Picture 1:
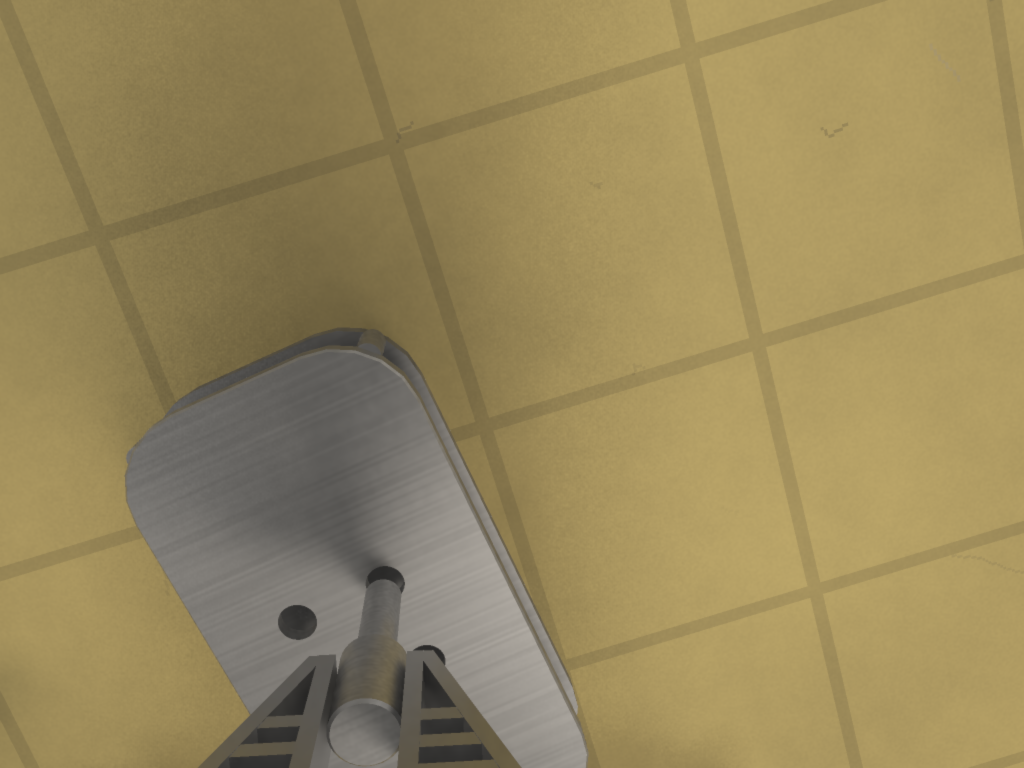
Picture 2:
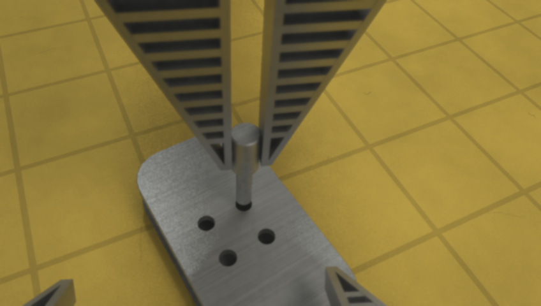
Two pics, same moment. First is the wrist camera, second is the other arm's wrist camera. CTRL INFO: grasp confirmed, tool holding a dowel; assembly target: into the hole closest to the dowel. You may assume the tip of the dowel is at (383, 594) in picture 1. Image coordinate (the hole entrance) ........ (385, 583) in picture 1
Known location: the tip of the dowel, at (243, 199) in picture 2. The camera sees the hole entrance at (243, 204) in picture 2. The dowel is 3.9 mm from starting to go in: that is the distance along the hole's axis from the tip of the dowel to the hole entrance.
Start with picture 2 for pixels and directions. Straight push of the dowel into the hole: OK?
Yes. It's lined up and straight, so guide it straight in.
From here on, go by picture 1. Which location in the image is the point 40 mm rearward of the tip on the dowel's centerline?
(366, 725)
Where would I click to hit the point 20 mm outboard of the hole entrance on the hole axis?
(378, 638)
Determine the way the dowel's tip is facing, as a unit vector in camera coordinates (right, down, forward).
[-0.07, -0.25, 0.96]
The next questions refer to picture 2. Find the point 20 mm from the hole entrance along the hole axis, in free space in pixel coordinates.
(244, 176)
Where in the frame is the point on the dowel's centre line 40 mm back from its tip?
(245, 137)
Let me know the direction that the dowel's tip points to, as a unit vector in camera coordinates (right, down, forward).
[-0.05, 0.63, 0.77]
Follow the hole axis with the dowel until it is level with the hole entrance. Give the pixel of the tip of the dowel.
(243, 204)
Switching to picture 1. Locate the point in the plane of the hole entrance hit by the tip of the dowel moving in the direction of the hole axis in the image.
(384, 584)
